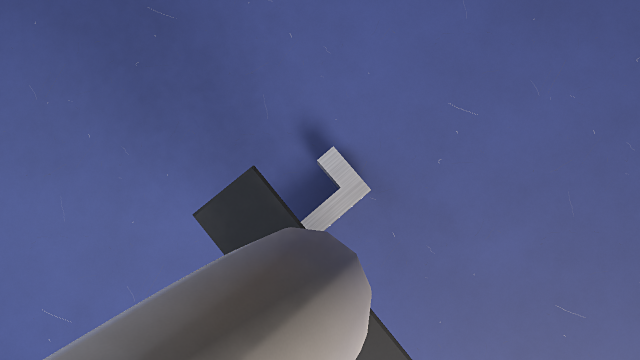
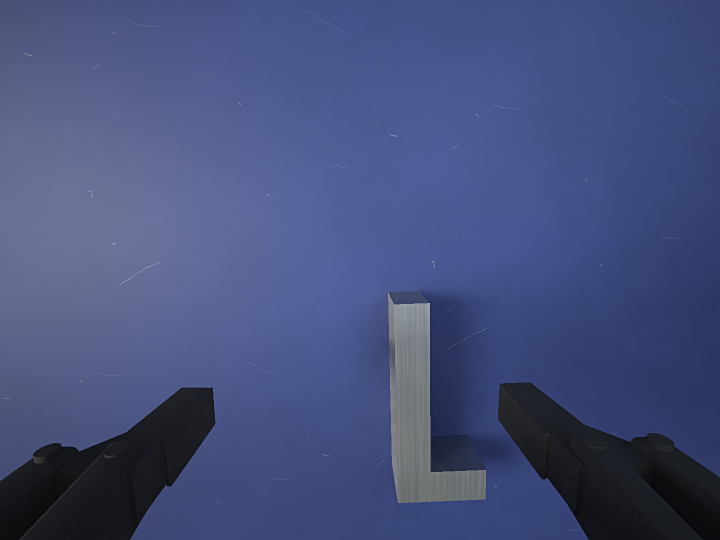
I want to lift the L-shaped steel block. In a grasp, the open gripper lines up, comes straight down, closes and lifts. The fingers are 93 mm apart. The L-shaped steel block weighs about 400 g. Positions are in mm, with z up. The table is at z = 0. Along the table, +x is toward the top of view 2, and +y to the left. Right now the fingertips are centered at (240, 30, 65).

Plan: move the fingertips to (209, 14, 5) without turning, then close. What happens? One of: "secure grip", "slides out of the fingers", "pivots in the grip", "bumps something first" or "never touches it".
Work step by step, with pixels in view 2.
Open fingertips: (299, 397) and (475, 394)
Their height above the table: 5 mm
Way in: clear.
The fingers overlap it by 21 mm from their tips.
Width at the pads: 15 mm
Once gripped, the pads press on it head-on.
Weight: about 400 g
Center of mass: (417, 409), 5 mm horizontally from the middle of where it's gripped
The pads can hold that.
Answer: secure grip

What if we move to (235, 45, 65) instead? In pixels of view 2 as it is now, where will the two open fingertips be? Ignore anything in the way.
(169, 420) and (452, 416)

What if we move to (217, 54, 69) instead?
(139, 480) and (426, 475)

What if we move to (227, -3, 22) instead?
(327, 380) and (525, 377)
